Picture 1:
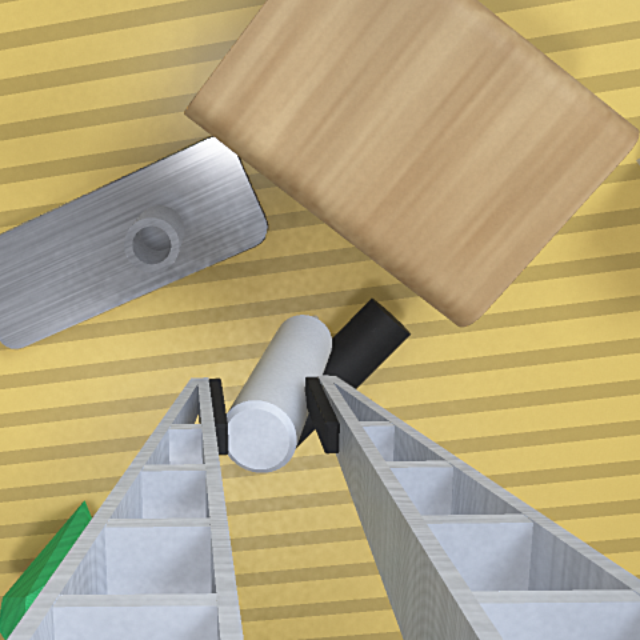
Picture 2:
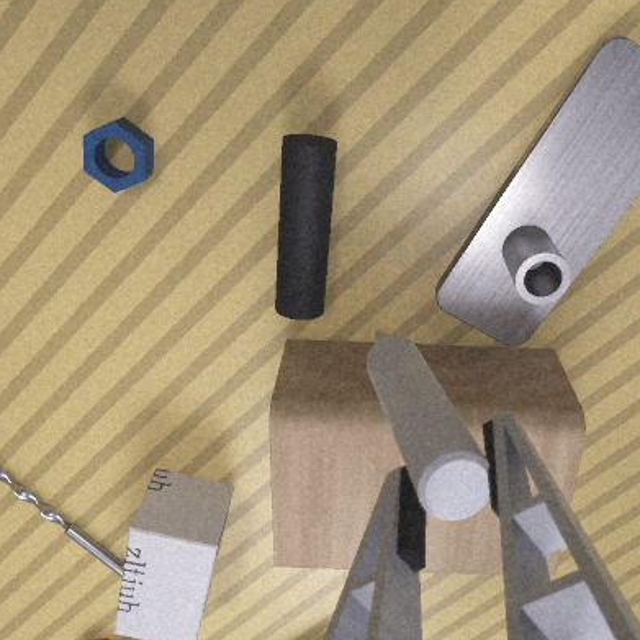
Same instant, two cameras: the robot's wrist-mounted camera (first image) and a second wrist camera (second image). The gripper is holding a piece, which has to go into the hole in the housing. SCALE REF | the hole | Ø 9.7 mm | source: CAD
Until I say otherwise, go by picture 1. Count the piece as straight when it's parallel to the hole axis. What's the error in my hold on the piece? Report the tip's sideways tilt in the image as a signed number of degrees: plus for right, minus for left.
12°
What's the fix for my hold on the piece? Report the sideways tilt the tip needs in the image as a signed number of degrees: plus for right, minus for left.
-12°
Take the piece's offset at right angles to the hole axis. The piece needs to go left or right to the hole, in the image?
Left
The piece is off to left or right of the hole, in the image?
Right
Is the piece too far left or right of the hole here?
right
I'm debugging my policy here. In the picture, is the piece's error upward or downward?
Downward
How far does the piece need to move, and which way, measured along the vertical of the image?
15 mm toward the top
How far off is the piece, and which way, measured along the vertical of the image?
15 mm toward the bottom
